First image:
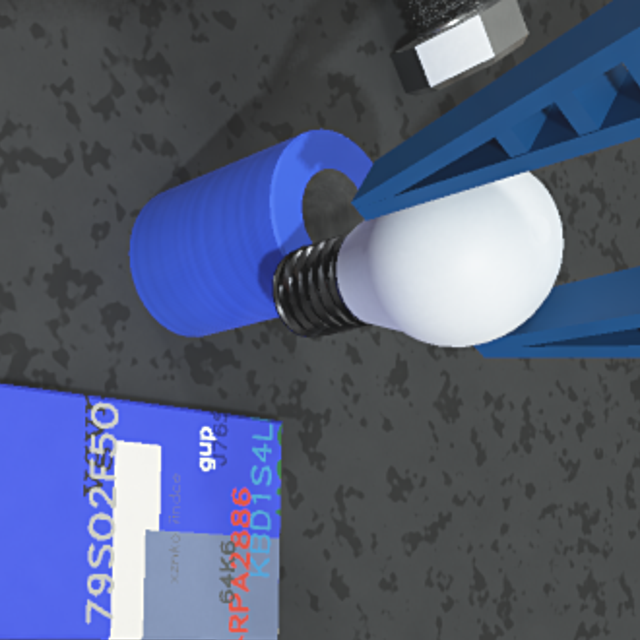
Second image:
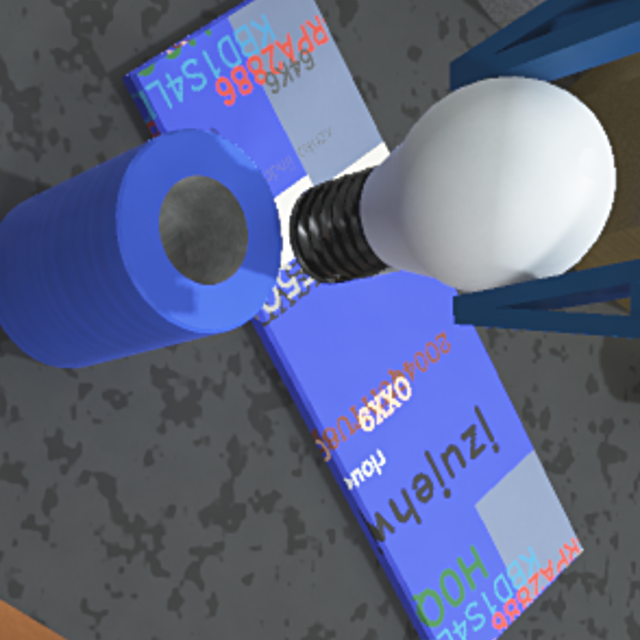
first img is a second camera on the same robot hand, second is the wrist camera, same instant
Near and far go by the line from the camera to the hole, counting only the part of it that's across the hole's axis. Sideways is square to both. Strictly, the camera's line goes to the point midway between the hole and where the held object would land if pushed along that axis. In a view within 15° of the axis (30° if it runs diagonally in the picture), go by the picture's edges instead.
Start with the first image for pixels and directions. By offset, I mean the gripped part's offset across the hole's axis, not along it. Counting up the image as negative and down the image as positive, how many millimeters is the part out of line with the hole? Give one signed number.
+9 mm

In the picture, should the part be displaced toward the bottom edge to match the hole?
No

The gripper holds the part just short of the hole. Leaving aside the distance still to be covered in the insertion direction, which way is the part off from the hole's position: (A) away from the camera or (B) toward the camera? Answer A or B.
B

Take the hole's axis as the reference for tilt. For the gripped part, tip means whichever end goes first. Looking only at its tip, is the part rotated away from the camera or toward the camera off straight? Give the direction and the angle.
Away from the camera, 2°

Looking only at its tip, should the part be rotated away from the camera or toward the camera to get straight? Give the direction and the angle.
Toward the camera, 2°
